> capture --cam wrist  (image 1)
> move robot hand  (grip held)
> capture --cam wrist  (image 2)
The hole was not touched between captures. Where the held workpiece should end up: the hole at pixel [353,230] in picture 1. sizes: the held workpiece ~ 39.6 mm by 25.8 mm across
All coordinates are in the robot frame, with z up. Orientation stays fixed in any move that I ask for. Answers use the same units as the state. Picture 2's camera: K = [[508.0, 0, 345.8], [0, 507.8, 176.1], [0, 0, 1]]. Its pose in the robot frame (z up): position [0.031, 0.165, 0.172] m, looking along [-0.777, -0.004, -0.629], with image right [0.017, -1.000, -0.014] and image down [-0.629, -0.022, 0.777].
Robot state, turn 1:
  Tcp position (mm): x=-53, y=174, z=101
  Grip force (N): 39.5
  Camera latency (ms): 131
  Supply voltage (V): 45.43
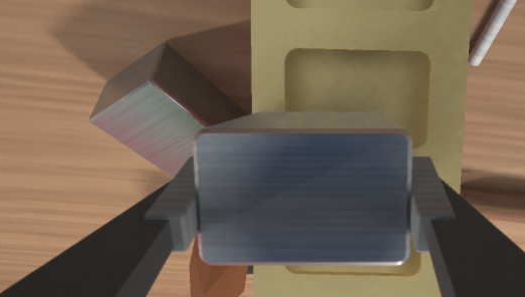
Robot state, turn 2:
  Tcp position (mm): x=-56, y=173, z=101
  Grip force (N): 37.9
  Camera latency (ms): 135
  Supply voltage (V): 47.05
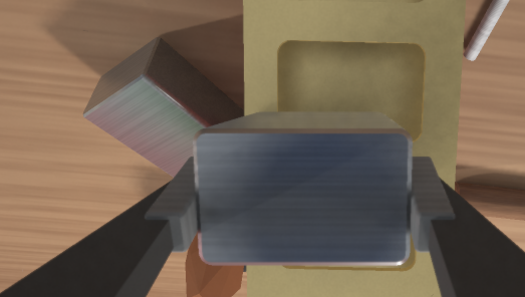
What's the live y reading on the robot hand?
173 mm
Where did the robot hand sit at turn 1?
x=-53, y=174, z=101
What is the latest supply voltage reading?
47.05 V
